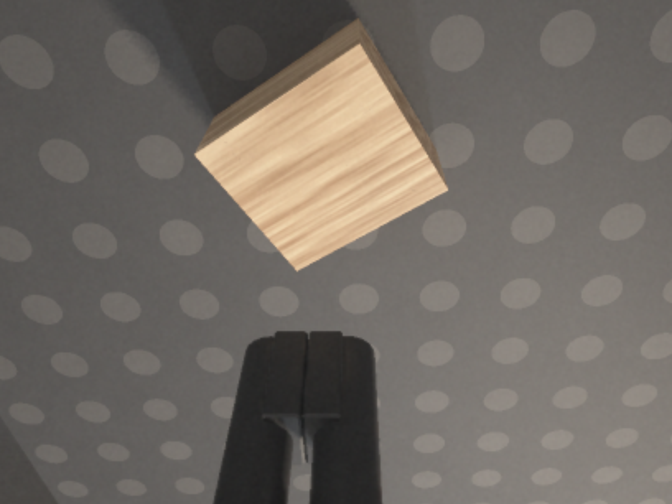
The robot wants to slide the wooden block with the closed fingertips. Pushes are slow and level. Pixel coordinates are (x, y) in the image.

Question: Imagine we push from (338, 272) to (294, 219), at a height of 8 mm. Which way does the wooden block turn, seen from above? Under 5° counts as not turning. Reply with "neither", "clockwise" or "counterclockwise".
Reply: clockwise
